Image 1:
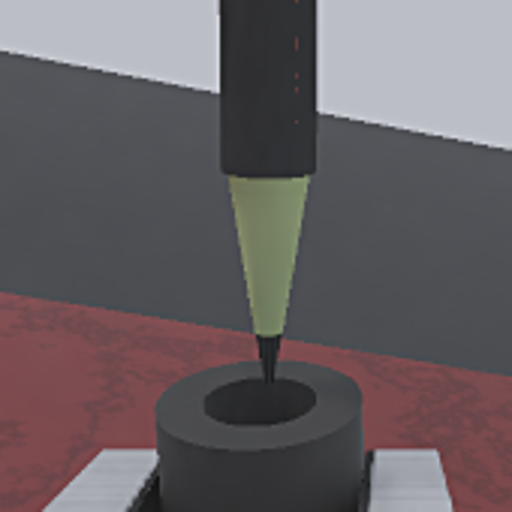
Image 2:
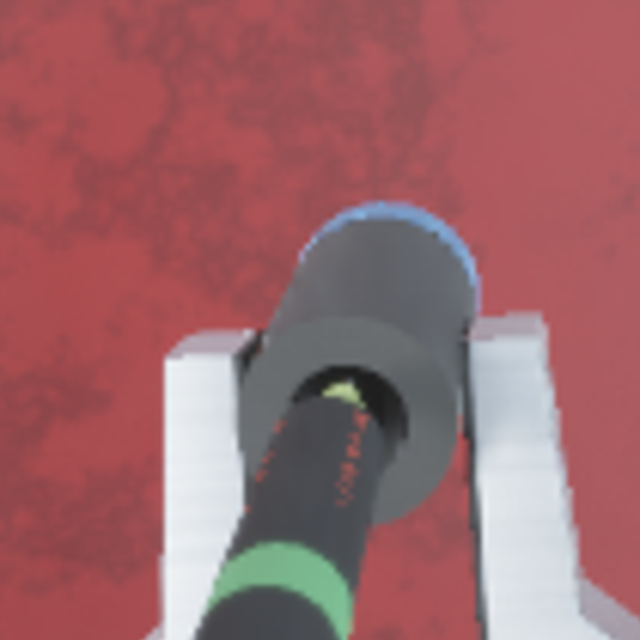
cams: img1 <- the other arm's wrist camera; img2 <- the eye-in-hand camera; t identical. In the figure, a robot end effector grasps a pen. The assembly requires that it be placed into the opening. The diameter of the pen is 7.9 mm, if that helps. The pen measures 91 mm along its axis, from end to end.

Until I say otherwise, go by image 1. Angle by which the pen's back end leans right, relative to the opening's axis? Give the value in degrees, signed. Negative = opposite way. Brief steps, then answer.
Leading end at (268, 382)
30 mm back along its center line: (268, 32)
If it were straight, that would be at (254, 34)
The difference has a component of 14.4 px right
At about 12.6 px/mm, that's 14.4 / 12.6 = 1.1 mm
Its back end leans asin(1.1 / 30) = 2° that way, so its leading end points left
Answer: 2

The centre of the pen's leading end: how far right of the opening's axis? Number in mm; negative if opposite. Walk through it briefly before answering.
Leading end at (268, 382), opening at (259, 400)
Gap along the axis ≈ 0.2 mm
Pushed straight in, it lands at (268, 384)
Its miss has a component of 9.7 px right
Scale that way ≈ 11.85 px/mm
Offset = 9.7 / 11.85 = 0.8 mm
Answer: 0.8

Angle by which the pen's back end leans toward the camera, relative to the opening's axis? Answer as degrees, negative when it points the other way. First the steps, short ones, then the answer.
Leading end at (268, 382)
30 mm back along its center line: (268, 32)
If it were straight, that would be at (254, 34)
The difference has a component of 2.3 px away from the camera
At about 1.49 px/mm, that's 2.3 / 1.49 = 1.5 mm
Its back end leans asin(1.5 / 30) = 3° that way, so its leading end points toward the camera
Answer: -3

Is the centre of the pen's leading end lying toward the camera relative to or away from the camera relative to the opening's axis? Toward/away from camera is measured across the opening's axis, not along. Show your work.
Image 1: leading end at (268, 382), opening at (259, 400)
Image 2: leading end at (347, 383), opening at (346, 423)
Let g be the gap along the axis, d the offset away from image 1's camera, and s the offset to the right in image 1
s ≈ 0.8 mm
In image 1 it looks 1.5 mm out along the axis: 0.91 g + 0.43 d = 1.5
In image 2 it looks -2.9 mm out along the axis: 0.33 g - 0.82 d - 0.47 s = -2.9
Solving: g = 0.2 mm, d = 3.1 mm
Answer: Away

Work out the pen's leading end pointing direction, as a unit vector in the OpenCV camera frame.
[-0.03, 0.98, 0.22]

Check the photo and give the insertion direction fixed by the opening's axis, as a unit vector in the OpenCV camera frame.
[0.00, 0.96, 0.27]

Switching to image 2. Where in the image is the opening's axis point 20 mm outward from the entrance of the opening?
(318, 516)

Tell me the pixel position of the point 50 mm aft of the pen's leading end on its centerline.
(281, 607)

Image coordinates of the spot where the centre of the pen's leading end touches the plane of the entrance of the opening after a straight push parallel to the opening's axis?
(347, 383)
